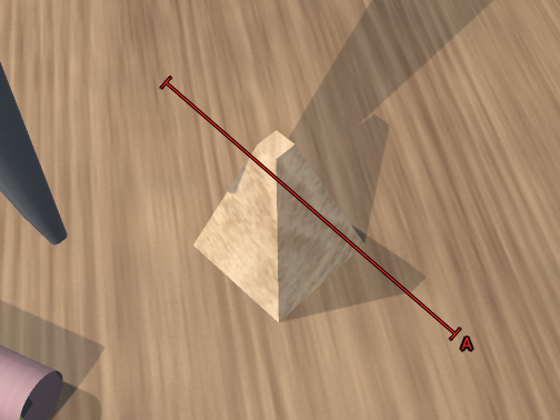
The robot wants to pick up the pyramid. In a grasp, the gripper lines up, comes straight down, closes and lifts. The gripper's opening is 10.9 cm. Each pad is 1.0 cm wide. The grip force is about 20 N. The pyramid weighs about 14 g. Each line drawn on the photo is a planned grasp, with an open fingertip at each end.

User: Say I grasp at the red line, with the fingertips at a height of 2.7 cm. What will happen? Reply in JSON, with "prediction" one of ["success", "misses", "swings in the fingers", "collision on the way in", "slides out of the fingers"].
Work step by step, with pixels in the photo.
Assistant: Open fingertips: (165, 82) and (455, 333)
Way in: clear.
The fingers overlap it by 1.9 cm from their tips.
Width at the pads: 1.7 cm
Once gripped, the pads press on it about 20° from head-on.
Weight: about 14 g
Center of mass: (278, 218), 0.3 cm horizontally from the middle of where it's gripped
The pads can hold that.
Answer: {"prediction": "success"}
